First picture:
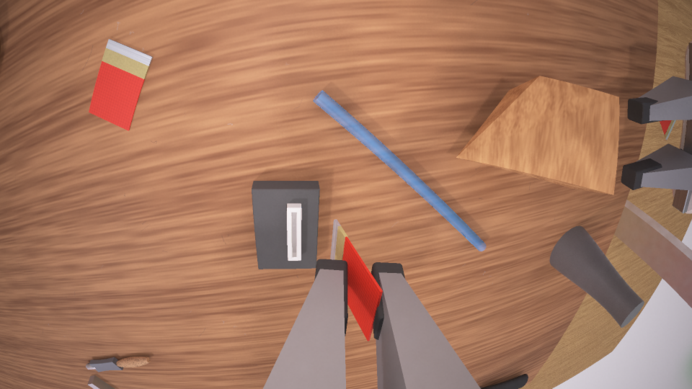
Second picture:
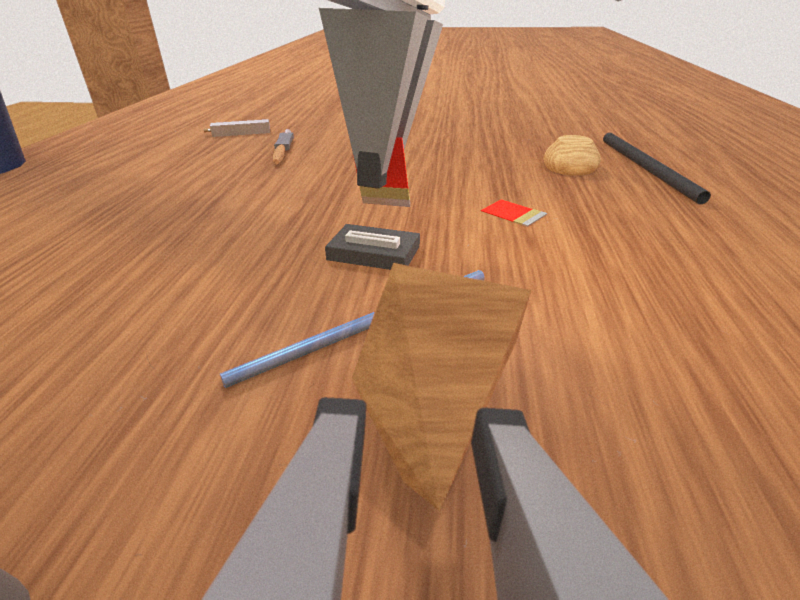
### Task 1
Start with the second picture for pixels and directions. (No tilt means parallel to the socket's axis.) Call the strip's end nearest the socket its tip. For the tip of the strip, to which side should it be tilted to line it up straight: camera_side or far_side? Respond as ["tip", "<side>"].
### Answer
["tip", "camera_side"]

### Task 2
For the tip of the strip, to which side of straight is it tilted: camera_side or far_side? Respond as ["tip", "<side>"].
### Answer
["tip", "far_side"]

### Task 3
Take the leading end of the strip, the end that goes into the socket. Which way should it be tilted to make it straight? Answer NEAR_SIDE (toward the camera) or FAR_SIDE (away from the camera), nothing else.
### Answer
NEAR_SIDE

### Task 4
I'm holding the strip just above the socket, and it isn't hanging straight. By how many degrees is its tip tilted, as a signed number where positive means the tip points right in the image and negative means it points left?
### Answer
7°

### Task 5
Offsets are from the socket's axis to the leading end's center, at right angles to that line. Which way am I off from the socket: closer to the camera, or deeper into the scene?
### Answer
Closer to the camera.

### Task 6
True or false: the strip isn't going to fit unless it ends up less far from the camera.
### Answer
False

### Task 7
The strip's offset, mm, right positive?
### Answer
7.7 mm

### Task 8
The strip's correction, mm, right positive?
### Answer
-7.7 mm

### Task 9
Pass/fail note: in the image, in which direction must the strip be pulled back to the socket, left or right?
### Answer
Left
